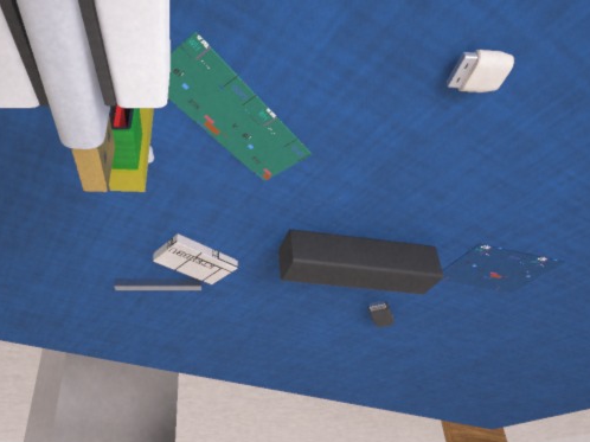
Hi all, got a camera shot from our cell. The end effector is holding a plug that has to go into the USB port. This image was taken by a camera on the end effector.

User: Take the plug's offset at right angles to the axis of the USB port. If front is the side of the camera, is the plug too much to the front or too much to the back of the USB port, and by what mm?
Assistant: Too much to the front, 36.9 mm.
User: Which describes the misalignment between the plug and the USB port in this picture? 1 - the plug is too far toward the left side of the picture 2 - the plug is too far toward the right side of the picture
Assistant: 1
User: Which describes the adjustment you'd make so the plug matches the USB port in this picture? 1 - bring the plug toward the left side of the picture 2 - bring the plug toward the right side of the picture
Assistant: 2
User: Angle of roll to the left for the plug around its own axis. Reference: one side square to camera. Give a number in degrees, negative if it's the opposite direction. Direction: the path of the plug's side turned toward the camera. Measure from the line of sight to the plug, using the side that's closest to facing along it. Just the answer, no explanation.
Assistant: 17
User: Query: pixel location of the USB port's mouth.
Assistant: (121, 111)
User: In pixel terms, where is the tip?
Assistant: (99, 168)
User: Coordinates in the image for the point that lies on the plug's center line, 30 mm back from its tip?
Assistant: (62, 12)
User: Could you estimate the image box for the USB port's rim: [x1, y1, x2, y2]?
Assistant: [109, 95, 132, 127]
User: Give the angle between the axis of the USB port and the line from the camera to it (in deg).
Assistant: 50°
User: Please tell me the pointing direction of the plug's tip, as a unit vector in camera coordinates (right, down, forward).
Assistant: [-0.05, 0.51, 0.86]
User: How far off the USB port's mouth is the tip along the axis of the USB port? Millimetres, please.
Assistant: 17.9 mm
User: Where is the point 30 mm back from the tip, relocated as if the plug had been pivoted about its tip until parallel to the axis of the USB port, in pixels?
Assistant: (62, 13)
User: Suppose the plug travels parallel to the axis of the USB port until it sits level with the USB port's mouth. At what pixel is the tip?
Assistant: (113, 224)
